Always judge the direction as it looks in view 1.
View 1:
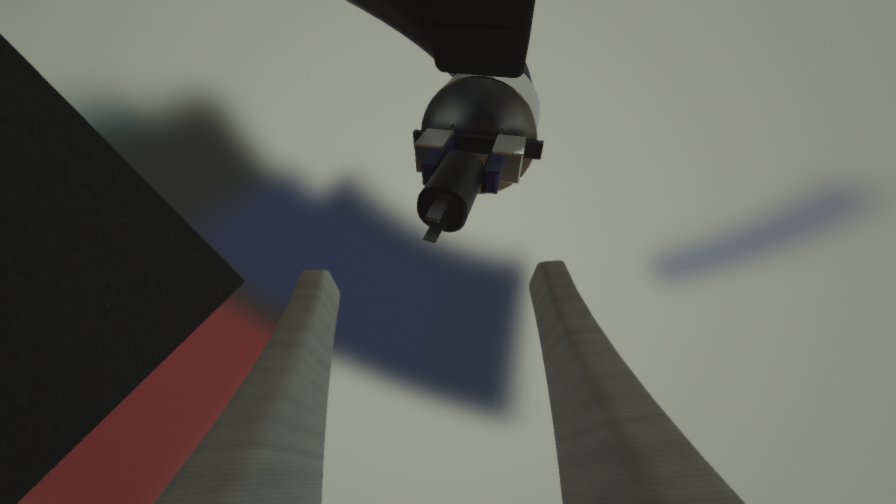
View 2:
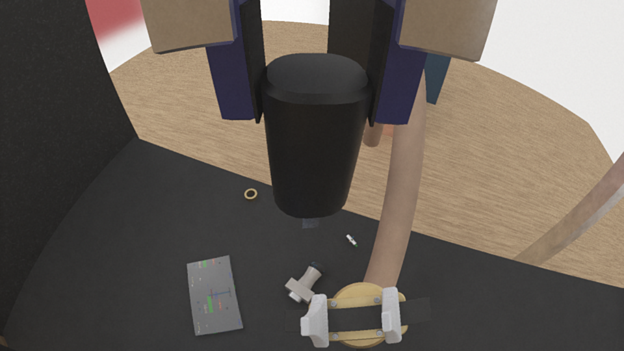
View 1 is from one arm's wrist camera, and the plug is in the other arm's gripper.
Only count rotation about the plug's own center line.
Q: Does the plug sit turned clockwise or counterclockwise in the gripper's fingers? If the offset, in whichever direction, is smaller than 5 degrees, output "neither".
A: Clockwise
